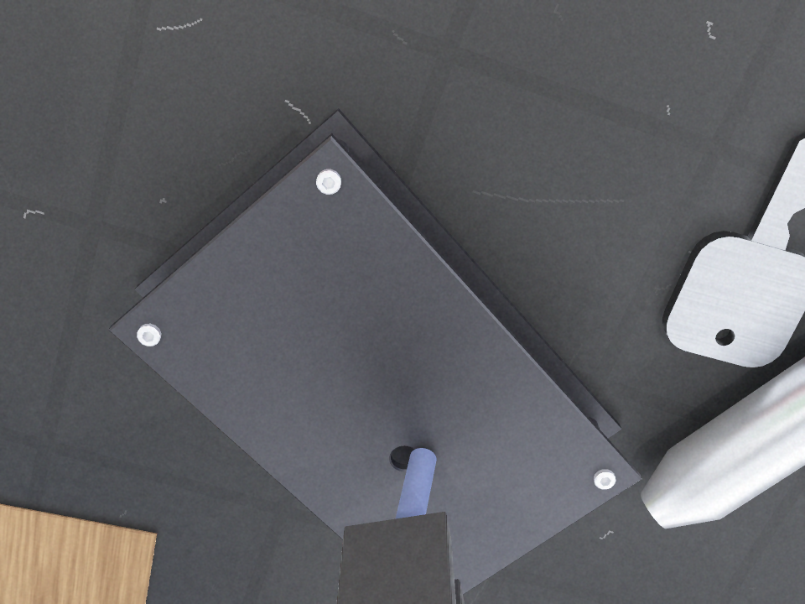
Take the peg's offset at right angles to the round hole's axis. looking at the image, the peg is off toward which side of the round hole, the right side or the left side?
the right side
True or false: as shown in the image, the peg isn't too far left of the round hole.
True
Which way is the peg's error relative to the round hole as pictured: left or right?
Right
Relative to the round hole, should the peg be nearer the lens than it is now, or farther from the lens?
Farther
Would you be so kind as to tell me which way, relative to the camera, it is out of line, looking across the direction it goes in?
Toward the camera
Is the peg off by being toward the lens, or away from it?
Toward the lens, 0.8 mm.
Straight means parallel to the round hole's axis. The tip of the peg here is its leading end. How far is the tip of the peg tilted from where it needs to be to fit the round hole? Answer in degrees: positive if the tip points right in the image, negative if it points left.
+10°
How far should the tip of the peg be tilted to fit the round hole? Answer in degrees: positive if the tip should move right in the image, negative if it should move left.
-10°
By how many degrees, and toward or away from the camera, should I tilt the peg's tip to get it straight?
8 degrees, away from the camera.
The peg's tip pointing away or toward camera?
toward
